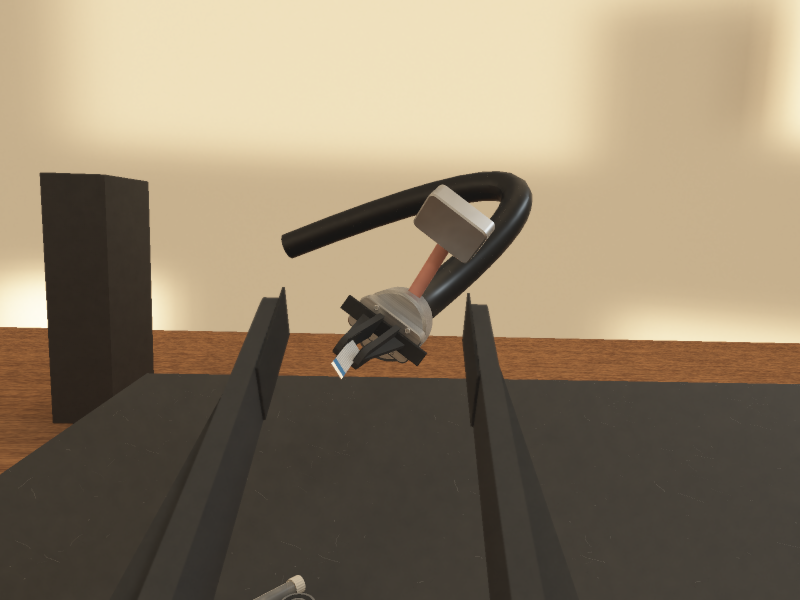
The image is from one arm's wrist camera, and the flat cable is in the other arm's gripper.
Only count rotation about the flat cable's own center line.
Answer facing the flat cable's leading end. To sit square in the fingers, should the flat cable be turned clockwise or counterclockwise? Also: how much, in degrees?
counterclockwise, 25°
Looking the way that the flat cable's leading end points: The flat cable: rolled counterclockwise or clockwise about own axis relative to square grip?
counterclockwise
